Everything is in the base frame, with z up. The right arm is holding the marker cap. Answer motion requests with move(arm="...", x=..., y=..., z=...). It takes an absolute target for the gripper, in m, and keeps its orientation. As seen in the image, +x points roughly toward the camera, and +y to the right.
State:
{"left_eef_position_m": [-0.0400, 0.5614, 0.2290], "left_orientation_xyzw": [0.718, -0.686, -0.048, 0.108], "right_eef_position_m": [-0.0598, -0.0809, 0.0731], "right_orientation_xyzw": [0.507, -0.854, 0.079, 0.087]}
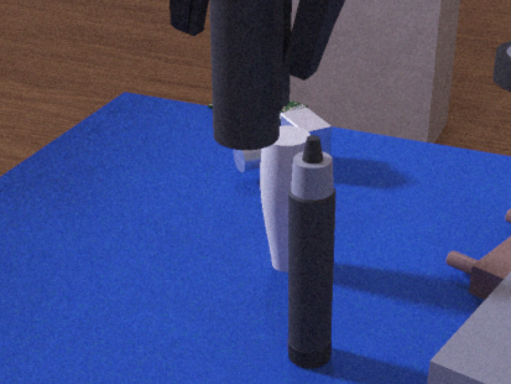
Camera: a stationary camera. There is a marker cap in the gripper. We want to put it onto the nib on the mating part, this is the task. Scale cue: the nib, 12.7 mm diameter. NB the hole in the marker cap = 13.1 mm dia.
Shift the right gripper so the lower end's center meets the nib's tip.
move(arm="right", x=-0.0833, y=-0.0607, z=0.0610)
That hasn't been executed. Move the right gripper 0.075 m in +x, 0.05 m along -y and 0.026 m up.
move(arm="right", x=0.0152, y=-0.1309, z=0.0991)
